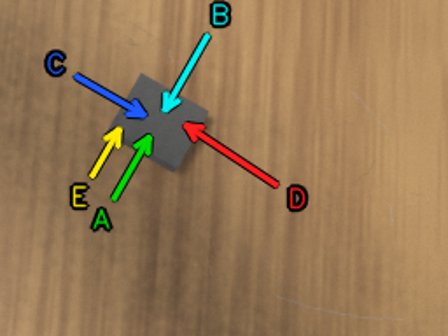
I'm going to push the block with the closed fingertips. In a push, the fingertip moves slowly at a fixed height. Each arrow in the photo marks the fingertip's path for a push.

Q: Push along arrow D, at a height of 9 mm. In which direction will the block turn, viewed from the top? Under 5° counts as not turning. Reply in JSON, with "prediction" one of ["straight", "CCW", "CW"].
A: {"prediction": "CCW"}
